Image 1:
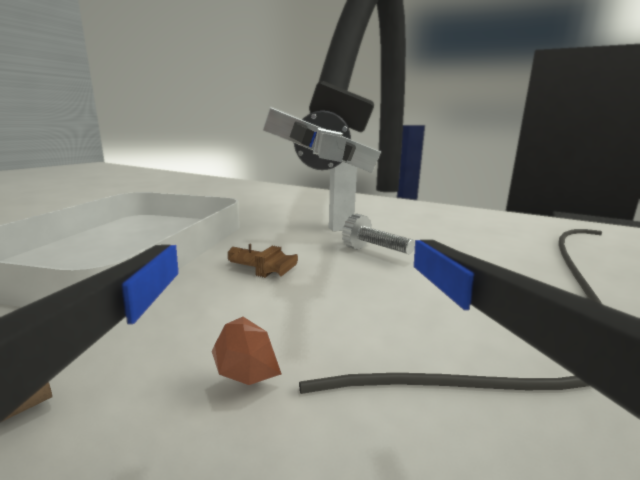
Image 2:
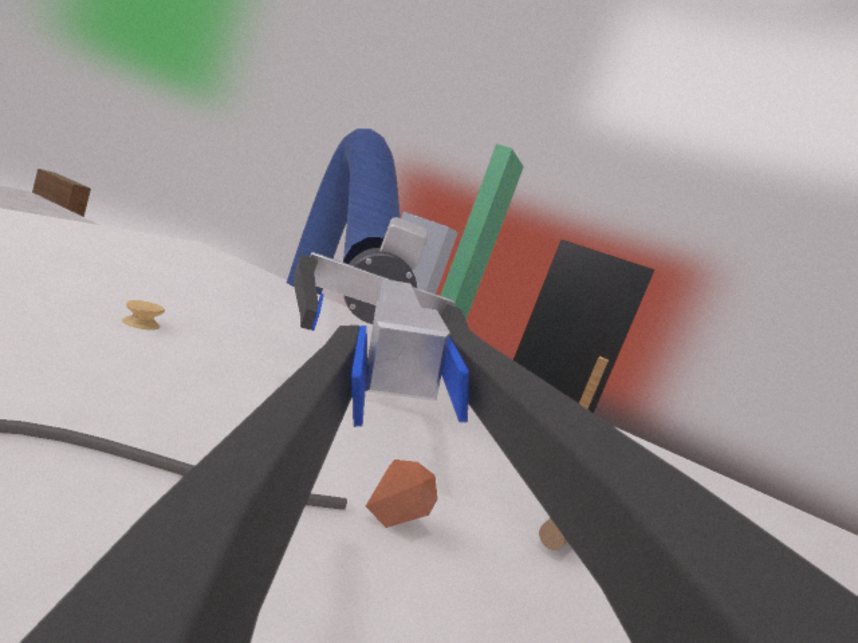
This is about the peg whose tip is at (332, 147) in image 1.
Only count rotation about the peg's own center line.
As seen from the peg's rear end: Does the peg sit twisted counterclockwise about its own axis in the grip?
No
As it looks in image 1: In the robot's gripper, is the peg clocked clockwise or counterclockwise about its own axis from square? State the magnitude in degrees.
Counterclockwise, 10.1 deg
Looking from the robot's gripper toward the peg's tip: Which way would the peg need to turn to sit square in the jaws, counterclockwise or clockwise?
Counterclockwise
